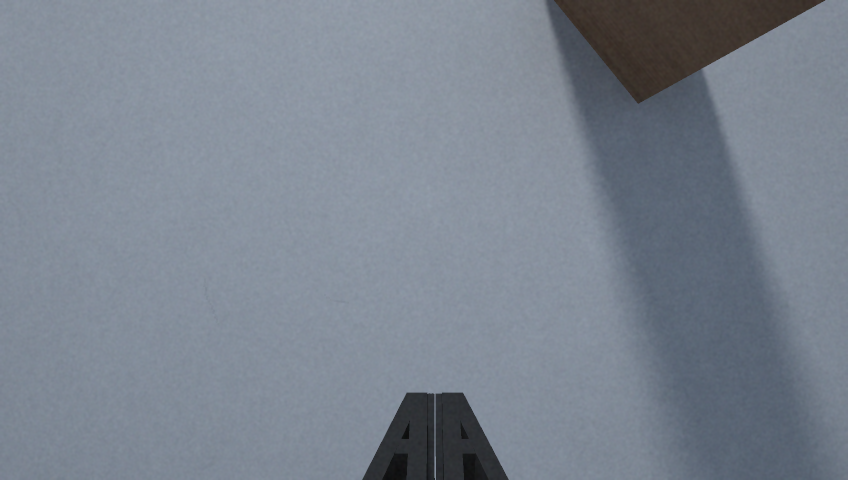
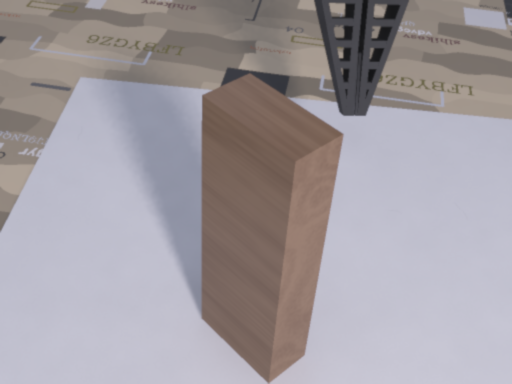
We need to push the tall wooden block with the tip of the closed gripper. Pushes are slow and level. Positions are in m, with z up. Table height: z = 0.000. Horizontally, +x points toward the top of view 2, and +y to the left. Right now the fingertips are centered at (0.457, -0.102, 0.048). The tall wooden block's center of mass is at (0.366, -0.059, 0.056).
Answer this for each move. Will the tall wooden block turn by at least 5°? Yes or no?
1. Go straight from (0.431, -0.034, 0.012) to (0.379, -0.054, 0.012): No
